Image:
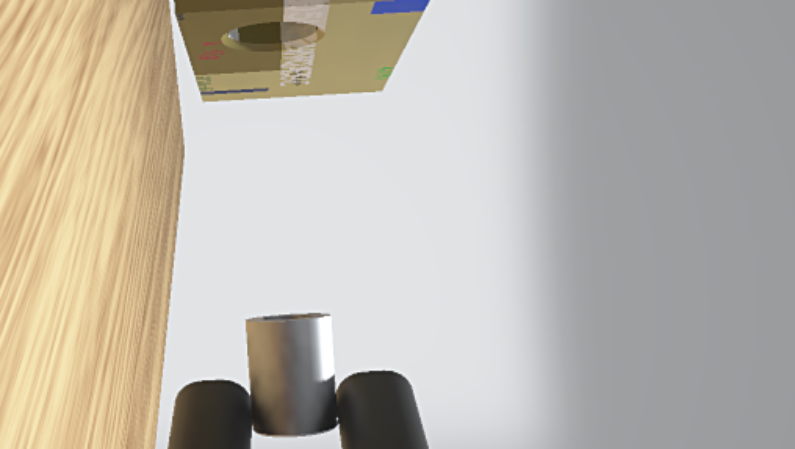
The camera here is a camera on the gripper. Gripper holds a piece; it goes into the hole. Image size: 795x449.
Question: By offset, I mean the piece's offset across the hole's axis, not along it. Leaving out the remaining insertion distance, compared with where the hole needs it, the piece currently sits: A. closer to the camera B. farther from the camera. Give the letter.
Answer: B
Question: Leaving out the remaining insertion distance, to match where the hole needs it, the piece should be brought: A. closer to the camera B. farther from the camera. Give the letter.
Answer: A
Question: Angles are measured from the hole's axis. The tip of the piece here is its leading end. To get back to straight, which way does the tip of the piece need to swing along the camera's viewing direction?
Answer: Away from the camera
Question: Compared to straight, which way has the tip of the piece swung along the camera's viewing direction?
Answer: Toward the camera
